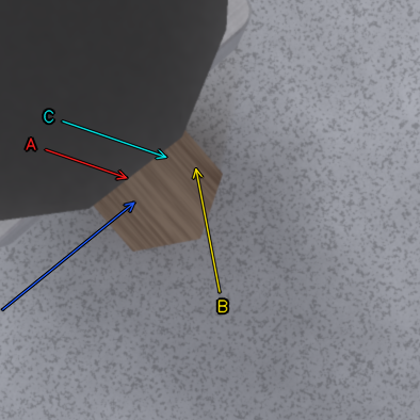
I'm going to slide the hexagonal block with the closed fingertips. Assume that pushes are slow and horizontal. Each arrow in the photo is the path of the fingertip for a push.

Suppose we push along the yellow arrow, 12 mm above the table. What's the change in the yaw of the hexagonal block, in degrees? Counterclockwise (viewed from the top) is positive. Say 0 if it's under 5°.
39

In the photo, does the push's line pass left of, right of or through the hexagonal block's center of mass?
Right of it

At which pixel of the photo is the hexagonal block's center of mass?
(155, 187)

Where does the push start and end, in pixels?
From (219, 292) to (196, 169)
